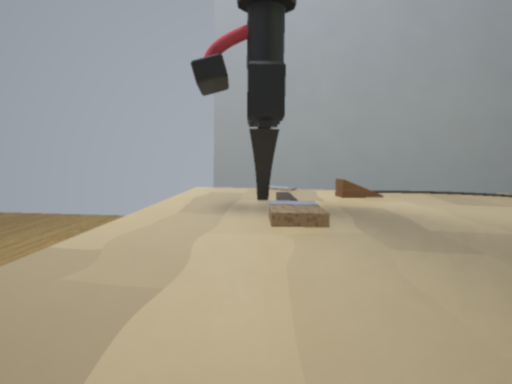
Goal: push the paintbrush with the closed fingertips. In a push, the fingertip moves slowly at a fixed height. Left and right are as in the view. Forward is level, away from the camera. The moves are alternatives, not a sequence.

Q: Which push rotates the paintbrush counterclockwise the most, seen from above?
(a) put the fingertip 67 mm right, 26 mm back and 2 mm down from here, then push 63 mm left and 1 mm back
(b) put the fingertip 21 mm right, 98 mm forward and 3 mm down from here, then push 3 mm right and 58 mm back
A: (a)

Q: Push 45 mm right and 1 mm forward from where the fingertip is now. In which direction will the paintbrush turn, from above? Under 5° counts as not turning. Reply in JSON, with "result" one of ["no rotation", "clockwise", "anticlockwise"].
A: {"result": "clockwise"}

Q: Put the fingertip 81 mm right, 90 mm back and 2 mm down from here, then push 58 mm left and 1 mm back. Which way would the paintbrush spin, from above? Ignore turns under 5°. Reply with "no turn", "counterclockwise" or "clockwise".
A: clockwise

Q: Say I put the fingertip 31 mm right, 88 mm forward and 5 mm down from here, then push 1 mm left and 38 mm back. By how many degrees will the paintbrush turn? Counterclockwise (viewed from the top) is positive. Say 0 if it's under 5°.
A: 0

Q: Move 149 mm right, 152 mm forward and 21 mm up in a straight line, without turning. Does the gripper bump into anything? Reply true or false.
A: true

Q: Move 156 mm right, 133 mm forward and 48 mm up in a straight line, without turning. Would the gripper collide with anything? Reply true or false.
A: false
